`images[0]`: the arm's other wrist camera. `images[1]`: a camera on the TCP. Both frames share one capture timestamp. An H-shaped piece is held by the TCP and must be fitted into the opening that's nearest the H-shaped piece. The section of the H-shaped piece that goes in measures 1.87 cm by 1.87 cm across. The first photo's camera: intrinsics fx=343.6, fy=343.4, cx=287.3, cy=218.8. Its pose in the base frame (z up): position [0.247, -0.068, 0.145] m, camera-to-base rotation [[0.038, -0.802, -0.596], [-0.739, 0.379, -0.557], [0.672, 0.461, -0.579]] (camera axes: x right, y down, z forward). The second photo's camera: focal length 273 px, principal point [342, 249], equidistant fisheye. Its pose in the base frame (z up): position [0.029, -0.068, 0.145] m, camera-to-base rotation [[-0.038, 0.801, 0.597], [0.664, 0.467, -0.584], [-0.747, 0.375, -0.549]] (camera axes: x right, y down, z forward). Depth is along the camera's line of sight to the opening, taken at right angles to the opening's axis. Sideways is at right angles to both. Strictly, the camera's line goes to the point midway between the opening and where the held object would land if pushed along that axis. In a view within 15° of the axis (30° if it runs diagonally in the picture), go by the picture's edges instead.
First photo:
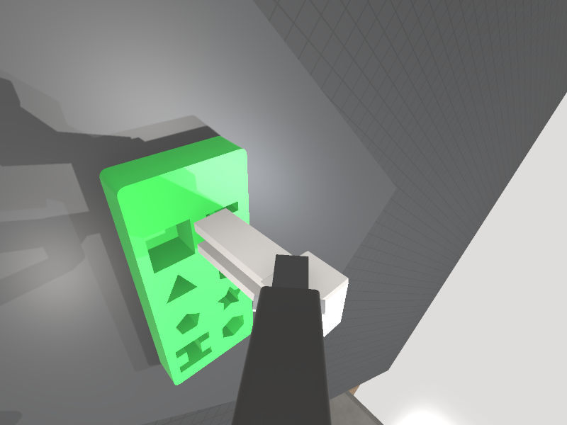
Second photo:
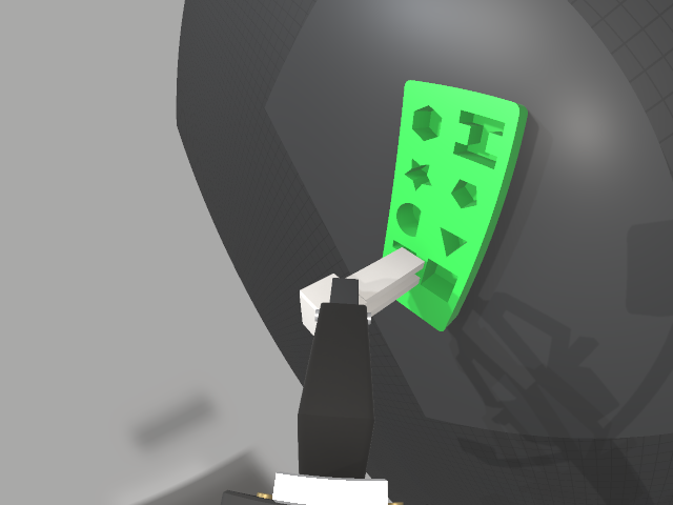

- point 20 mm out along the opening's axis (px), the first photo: [246, 241]
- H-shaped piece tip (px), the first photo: [212, 230]

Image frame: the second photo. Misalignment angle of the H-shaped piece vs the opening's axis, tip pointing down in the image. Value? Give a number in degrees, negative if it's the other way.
+2
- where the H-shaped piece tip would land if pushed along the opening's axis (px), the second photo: [411, 264]
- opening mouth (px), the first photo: [223, 222]
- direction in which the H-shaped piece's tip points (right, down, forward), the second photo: [0.77, -0.36, 0.52]

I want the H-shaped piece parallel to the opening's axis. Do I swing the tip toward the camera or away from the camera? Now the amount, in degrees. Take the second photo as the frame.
1° away
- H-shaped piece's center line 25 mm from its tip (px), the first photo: [243, 254]
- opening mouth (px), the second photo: [402, 258]
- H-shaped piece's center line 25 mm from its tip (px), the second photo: [384, 282]

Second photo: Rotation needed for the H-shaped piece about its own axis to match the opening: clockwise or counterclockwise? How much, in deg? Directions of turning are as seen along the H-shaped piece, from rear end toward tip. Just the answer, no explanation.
0°

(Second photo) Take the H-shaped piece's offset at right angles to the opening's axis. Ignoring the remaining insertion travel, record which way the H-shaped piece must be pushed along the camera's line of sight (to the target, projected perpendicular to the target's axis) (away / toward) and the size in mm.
Away, 4 mm
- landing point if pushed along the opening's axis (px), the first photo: [210, 228]
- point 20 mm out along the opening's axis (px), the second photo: [382, 270]
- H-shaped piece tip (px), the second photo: [410, 265]

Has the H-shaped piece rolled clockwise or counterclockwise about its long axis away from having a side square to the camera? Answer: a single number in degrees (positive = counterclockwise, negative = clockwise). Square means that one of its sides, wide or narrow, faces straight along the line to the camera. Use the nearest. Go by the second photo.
+33

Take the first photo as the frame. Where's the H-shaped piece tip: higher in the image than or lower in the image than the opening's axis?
lower

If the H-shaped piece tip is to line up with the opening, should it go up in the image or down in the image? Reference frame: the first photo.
up
